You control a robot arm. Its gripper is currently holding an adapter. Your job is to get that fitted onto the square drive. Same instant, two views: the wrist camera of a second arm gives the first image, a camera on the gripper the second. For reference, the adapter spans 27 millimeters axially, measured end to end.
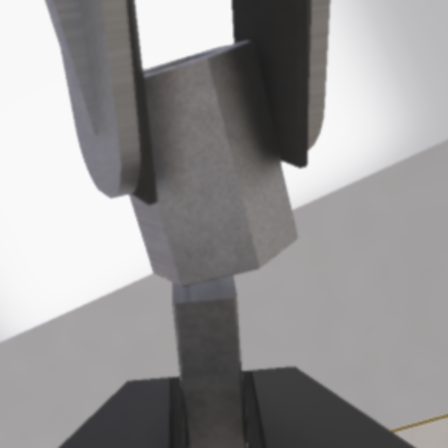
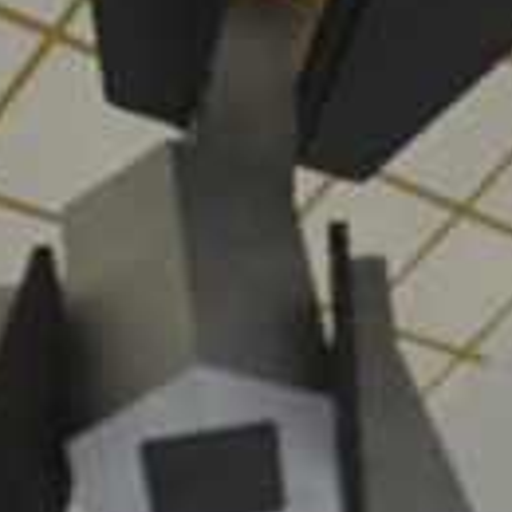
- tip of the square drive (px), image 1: (203, 288)
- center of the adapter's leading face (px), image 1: (224, 257)
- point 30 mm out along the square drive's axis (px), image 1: (185, 74)
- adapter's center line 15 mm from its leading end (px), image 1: (197, 156)
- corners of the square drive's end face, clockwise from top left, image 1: (172, 280), (233, 274), (237, 297), (171, 303)
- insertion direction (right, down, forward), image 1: [0.09, 0.87, 0.48]
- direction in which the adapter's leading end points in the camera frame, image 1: [0.27, 0.87, 0.42]
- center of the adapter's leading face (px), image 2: (184, 240)
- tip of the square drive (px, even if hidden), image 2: (228, 220)
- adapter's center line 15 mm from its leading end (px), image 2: (199, 359)
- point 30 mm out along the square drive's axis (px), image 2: (204, 438)
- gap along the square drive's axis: 4 mm
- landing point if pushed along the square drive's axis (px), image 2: (188, 215)
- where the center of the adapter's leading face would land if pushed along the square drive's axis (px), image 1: (226, 284)
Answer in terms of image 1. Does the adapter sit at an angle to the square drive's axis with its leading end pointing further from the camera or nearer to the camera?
nearer
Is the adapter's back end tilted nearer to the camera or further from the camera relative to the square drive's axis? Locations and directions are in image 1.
further
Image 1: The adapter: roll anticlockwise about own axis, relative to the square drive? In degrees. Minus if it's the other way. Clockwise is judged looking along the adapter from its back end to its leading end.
24
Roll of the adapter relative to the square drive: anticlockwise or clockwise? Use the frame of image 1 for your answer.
anticlockwise
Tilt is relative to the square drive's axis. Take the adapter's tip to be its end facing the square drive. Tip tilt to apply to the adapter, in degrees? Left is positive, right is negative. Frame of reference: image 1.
+11°
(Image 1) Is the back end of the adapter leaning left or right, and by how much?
Left, 11°
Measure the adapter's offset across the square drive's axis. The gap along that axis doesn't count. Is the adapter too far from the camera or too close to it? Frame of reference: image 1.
Too far from the camera, by 1 mm.
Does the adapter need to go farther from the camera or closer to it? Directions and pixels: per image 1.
Closer to the camera, by 1 mm.
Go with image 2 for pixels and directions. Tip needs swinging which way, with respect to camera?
Away from the camera.
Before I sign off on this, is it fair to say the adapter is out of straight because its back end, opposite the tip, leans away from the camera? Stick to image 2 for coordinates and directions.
Yes
